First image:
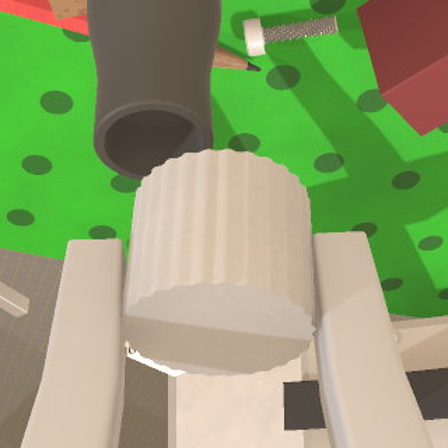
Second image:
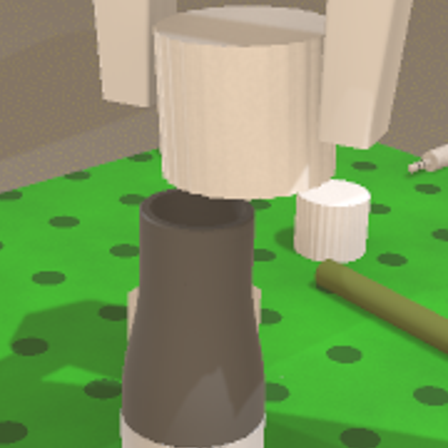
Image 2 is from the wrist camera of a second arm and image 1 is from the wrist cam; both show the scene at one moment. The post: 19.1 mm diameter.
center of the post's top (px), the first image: [153, 144]
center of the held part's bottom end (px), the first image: [222, 207]
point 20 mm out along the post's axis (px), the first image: [152, 249]
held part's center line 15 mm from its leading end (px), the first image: [219, 290]
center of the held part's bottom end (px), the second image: [249, 169]
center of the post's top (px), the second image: [197, 207]
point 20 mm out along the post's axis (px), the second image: [200, 88]
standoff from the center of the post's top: 1.0 cm
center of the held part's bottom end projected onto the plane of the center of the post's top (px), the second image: [247, 228]
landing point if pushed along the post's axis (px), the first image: [219, 158]
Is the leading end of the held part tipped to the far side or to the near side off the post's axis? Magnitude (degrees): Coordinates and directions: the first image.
0°
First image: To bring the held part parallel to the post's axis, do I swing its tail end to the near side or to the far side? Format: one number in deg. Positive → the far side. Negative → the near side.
0
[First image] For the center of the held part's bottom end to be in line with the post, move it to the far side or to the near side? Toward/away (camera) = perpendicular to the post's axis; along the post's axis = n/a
near side
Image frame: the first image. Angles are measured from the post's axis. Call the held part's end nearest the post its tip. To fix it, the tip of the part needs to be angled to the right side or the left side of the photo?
It needs to be angled to the left side.
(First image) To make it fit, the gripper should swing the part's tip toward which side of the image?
Left
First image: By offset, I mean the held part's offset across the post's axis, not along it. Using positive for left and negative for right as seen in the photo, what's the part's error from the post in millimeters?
-10 mm
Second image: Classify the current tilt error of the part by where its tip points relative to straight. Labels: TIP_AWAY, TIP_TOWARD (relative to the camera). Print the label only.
TIP_TOWARD
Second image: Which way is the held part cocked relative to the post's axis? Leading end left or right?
right
